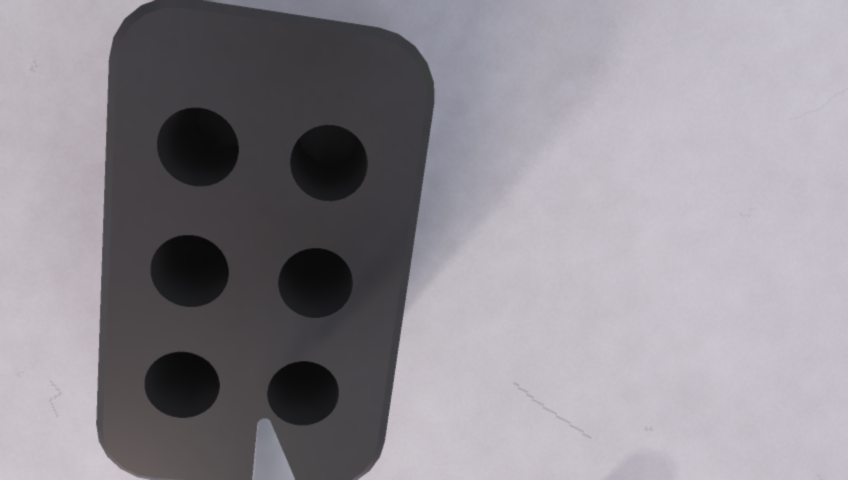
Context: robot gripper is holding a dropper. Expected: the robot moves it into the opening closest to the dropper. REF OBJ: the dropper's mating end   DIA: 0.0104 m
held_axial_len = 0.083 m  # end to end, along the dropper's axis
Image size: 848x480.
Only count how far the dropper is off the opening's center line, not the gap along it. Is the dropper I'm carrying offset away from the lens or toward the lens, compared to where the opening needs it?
It's offset away from the lens.
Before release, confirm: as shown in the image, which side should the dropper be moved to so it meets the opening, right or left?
Right
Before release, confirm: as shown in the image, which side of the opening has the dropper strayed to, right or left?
Left
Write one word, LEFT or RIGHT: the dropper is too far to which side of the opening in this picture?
LEFT
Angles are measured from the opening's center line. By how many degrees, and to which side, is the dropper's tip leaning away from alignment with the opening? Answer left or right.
9 degrees, left
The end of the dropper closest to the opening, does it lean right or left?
It leans left.
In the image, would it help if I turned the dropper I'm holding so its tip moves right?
Yes
